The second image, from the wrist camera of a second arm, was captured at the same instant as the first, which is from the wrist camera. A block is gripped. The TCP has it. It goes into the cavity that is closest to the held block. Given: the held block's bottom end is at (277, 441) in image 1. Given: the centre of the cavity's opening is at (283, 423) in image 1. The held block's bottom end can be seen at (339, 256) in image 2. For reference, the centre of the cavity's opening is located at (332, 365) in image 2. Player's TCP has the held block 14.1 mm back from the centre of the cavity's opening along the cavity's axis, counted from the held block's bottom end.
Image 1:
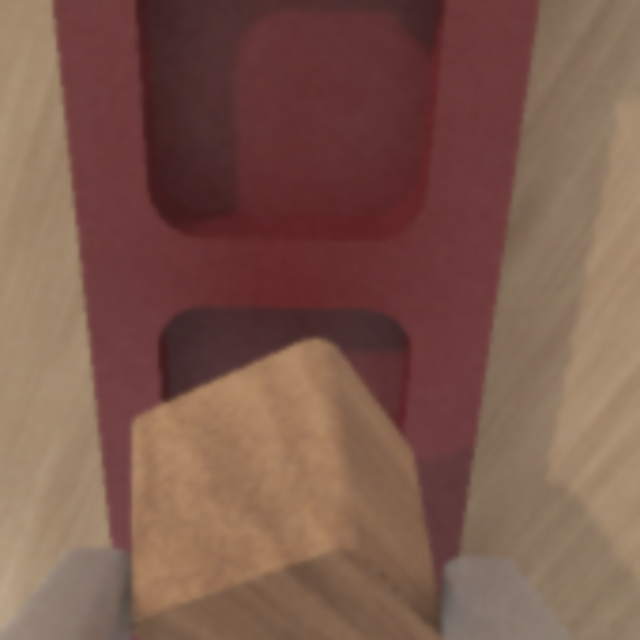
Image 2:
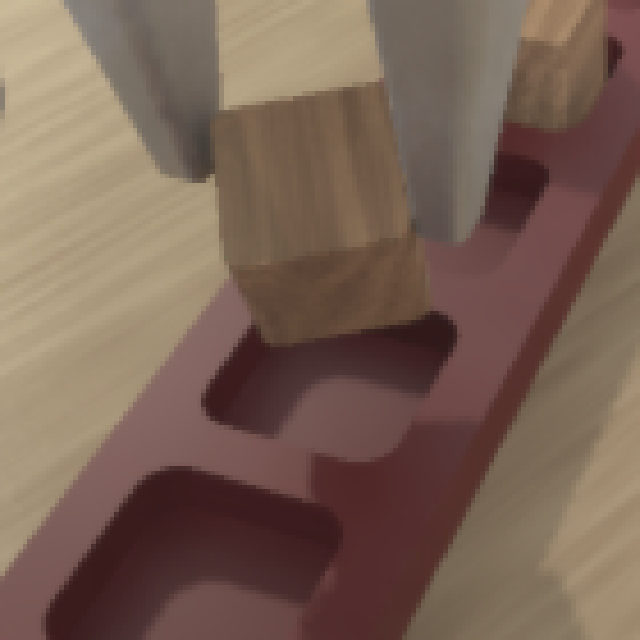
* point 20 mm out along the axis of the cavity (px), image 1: (280, 523)
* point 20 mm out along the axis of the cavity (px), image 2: (317, 252)
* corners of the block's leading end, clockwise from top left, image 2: (247, 199), (411, 168), (435, 316), (262, 350)
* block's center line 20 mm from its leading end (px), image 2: (312, 181)
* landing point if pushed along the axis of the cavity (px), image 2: (349, 334)
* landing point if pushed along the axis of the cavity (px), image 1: (280, 377)

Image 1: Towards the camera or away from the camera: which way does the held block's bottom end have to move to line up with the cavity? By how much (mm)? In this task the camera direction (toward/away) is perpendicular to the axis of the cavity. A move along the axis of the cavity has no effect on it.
away, 6 mm

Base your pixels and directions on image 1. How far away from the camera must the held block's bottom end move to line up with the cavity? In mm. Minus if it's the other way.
6

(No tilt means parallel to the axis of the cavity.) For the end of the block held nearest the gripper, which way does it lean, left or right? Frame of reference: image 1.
right

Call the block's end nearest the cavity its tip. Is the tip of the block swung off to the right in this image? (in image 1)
No.

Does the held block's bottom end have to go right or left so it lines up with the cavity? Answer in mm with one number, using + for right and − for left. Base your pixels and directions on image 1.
1

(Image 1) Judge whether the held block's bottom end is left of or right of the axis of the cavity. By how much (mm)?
left, 1 mm

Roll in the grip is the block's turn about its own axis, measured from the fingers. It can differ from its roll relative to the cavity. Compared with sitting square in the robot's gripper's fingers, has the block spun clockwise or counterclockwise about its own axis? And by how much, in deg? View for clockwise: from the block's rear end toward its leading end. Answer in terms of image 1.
counterclockwise, 29°

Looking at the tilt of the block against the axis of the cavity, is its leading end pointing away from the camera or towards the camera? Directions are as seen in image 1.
towards

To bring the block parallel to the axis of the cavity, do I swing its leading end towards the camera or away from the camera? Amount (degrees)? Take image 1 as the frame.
away, 20°

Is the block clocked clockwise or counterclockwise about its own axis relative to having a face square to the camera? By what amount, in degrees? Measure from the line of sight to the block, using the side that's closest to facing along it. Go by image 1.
counterclockwise, 26°

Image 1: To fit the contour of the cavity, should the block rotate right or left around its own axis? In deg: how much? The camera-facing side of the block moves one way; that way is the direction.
right, 30°

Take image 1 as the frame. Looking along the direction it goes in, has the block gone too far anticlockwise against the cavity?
Yes

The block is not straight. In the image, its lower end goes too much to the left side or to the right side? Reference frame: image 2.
right

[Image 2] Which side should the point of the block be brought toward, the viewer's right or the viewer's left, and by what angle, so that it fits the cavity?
The viewer's left, 6°
